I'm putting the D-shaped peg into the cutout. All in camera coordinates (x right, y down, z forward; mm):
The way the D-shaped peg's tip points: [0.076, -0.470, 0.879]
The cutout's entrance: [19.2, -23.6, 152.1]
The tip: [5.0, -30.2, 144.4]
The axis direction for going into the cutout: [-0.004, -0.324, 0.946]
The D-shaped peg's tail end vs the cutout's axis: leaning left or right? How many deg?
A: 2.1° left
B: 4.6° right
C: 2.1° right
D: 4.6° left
D

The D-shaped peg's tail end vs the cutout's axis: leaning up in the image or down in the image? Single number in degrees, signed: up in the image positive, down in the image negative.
-9.2

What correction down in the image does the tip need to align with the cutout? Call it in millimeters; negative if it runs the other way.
+8.7

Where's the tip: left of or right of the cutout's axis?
Left
